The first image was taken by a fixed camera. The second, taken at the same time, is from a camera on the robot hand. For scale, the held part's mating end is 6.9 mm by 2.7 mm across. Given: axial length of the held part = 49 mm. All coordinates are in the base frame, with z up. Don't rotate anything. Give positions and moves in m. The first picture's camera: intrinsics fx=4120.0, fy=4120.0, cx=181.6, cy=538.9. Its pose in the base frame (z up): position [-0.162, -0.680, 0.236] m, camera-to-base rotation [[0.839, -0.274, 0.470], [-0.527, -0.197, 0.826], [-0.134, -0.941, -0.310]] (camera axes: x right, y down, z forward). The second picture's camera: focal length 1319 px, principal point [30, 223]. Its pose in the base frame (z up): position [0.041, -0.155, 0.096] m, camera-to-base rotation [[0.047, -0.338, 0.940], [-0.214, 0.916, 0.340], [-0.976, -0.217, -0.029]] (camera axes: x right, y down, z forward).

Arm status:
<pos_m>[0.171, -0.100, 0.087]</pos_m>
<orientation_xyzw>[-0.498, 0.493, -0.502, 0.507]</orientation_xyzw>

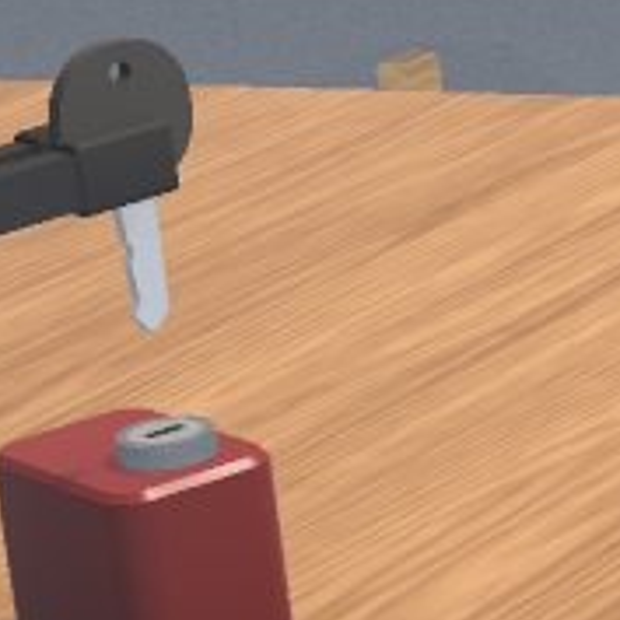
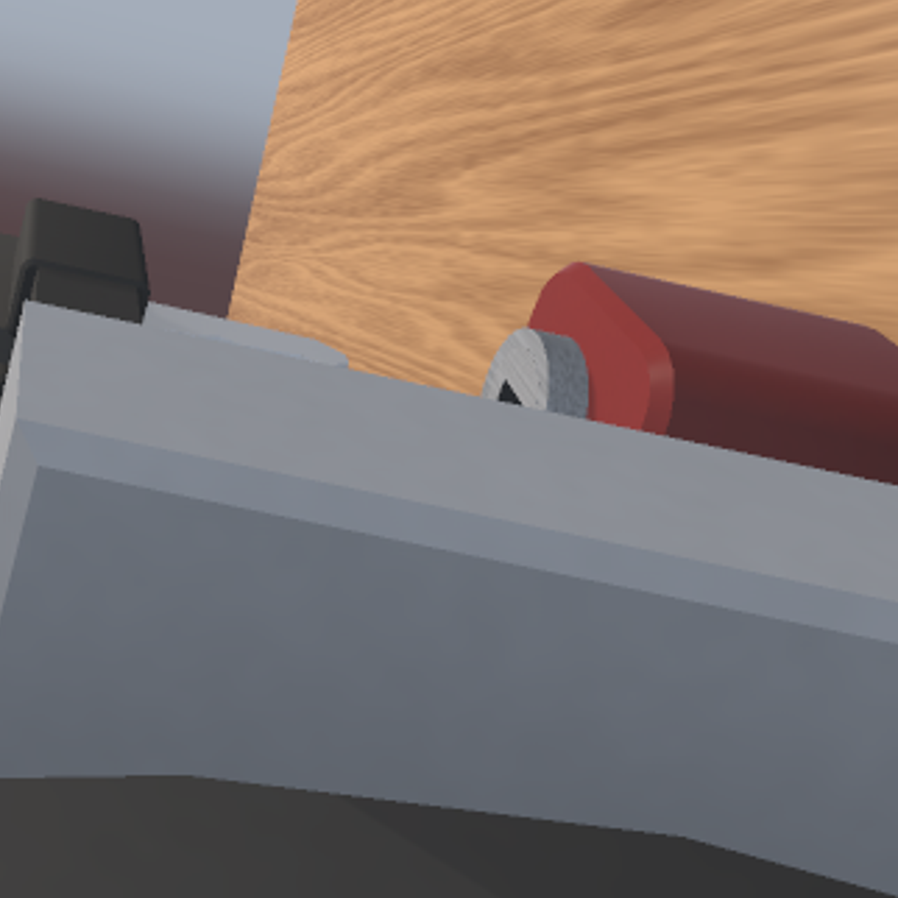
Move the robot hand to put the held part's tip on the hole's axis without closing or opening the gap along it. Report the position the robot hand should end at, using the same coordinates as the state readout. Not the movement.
[0.171, -0.100, 0.087]
